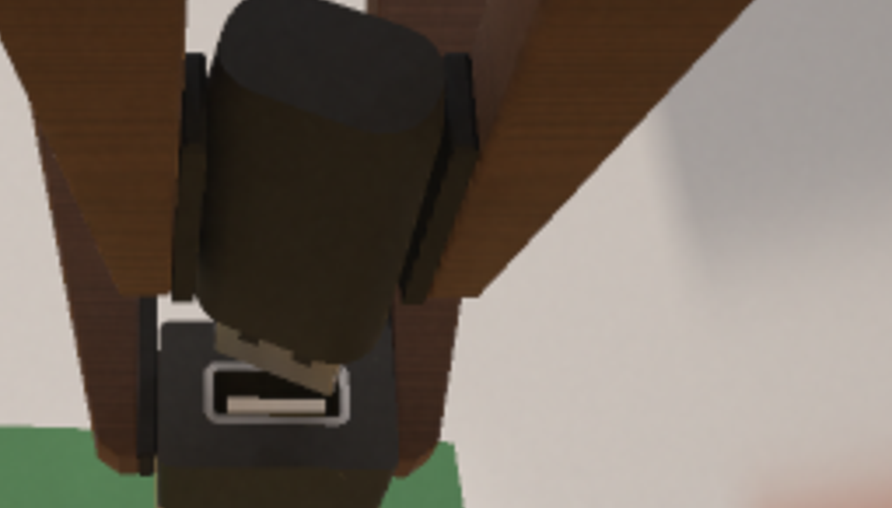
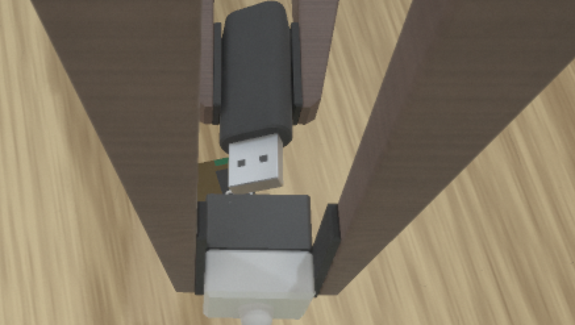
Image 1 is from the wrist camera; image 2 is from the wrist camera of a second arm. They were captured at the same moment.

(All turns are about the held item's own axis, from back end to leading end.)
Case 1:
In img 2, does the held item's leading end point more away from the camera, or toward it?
Toward
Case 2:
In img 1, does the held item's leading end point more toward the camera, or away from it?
Away
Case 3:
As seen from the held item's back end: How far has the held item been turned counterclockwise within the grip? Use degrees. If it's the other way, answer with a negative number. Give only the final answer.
-23.6
